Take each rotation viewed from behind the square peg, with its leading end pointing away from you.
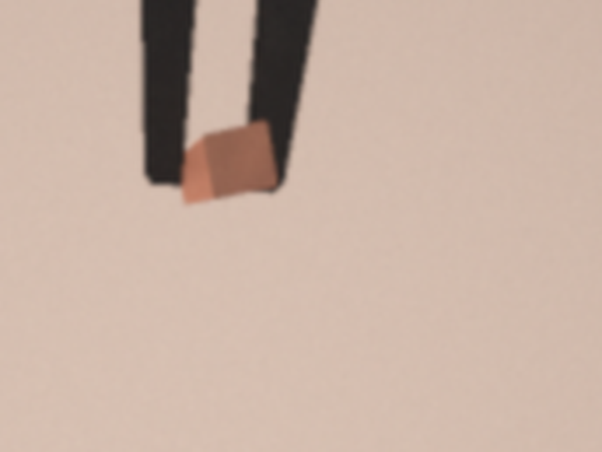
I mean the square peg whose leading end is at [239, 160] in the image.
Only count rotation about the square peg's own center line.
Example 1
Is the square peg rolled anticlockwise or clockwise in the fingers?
clockwise

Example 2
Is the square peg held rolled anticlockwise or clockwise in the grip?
clockwise
